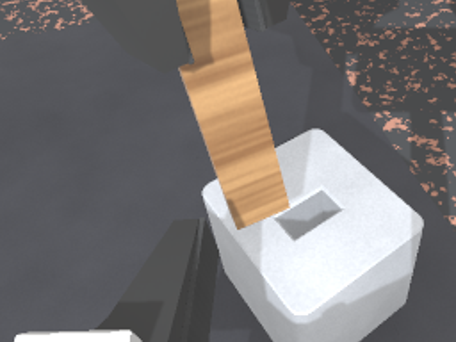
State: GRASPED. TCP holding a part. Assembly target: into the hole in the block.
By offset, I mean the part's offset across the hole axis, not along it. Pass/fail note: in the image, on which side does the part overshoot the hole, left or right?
Left
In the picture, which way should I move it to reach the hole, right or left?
right
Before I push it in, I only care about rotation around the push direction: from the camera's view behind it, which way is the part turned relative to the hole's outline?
Clockwise
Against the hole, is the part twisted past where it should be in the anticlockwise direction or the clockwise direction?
clockwise
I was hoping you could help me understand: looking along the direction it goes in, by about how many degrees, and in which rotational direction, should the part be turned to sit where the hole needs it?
12° counterclockwise
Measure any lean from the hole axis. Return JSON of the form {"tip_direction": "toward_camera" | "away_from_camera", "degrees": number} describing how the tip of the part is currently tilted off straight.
{"tip_direction": "toward_camera", "degrees": 11}
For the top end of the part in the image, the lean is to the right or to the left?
left
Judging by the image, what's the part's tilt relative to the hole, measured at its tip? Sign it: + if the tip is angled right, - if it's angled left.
7°
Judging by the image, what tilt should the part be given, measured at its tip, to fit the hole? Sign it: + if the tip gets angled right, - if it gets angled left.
-7°
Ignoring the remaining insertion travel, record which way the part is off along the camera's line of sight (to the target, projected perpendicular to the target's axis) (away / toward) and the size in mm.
Toward, 3.8 mm
